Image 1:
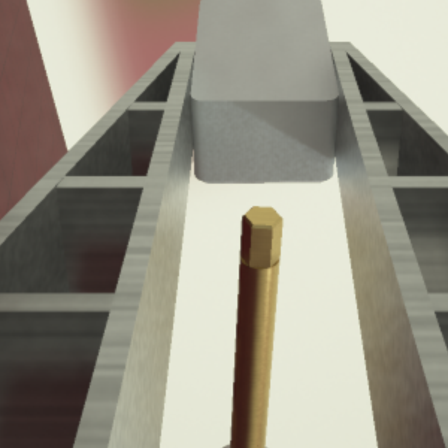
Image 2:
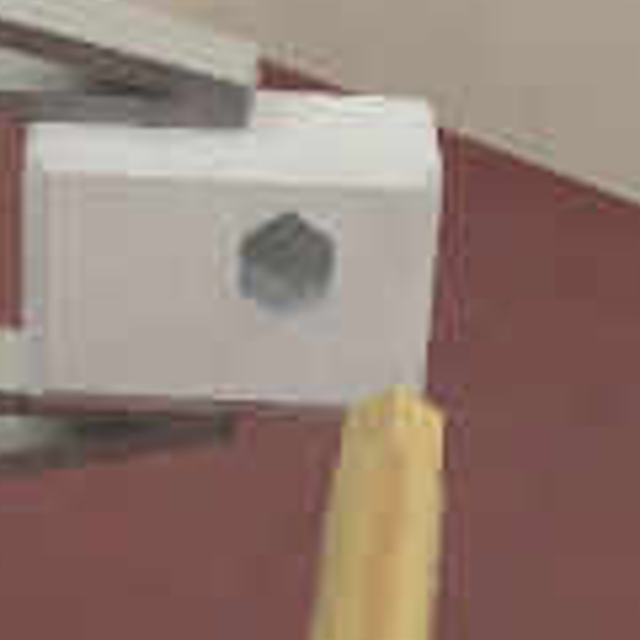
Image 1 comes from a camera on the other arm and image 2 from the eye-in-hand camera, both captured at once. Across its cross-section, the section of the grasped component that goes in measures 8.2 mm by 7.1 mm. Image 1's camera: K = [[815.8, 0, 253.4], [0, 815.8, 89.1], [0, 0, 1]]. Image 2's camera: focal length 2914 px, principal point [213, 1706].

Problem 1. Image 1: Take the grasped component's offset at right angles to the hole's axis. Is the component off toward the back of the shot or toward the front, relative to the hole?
Toward the back
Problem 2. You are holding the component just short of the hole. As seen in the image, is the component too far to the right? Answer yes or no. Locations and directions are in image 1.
No
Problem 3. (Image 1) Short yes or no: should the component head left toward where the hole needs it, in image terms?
No
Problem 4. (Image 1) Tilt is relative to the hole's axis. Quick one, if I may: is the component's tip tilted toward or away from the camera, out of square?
Away
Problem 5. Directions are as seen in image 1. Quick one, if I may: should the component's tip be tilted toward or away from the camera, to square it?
Toward
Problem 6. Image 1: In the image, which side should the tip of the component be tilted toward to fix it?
Left
